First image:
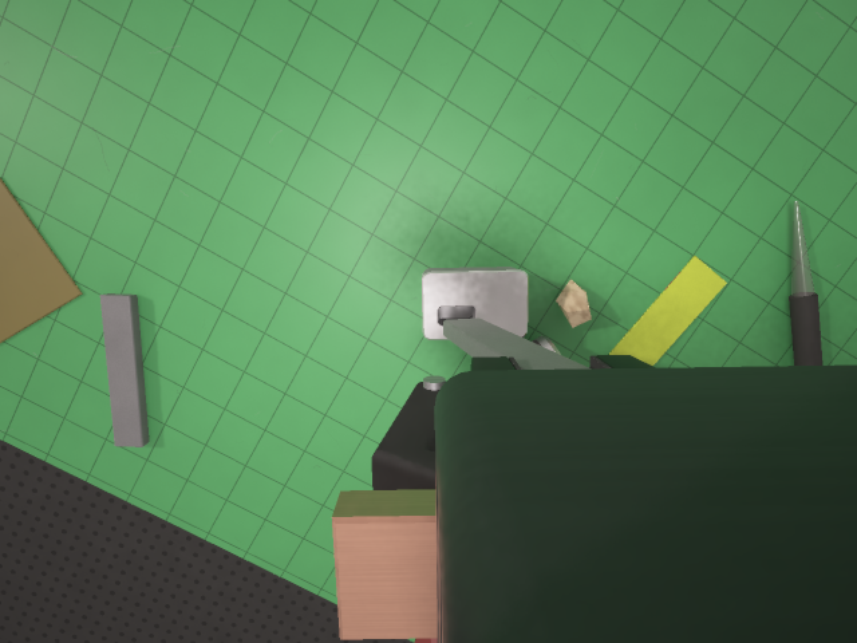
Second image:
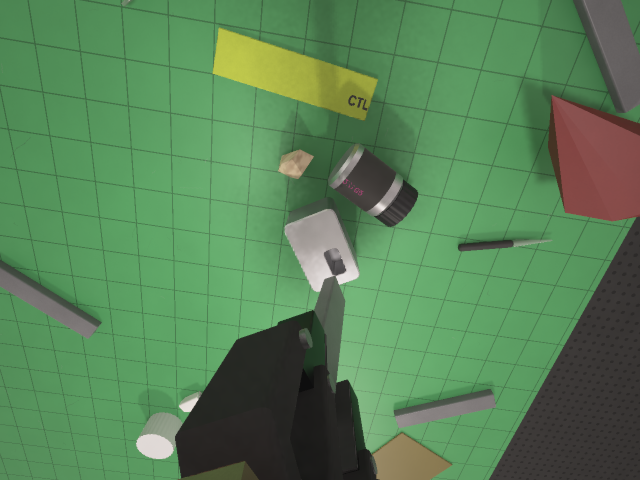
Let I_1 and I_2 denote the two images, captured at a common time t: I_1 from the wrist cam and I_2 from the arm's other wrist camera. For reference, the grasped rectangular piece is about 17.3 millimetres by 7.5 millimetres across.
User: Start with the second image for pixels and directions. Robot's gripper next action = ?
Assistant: Swing the grasped rectangular piece's back end 5.0° to the right and 11.4° further from the camera, pivoting on its tip. Shift the grasped rectangular piece 1.1 mm to the right. Then slide it straight in.
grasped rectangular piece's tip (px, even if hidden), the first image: (462, 327)
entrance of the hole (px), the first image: (456, 316)
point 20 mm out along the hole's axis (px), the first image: (459, 323)
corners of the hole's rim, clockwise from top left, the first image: (437, 306), (476, 306), (475, 325), (437, 325)
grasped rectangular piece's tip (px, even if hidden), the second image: (334, 290)
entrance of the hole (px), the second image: (335, 262)
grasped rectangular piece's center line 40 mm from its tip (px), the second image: (328, 321)
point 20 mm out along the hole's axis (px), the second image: (335, 276)
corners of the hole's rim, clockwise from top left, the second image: (322, 252), (336, 247), (347, 272), (333, 276)
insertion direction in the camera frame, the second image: [0.02, -0.38, 0.92]
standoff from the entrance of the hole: 35.2 mm
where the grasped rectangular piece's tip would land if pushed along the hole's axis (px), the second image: (333, 263)
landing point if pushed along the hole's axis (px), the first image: (456, 313)
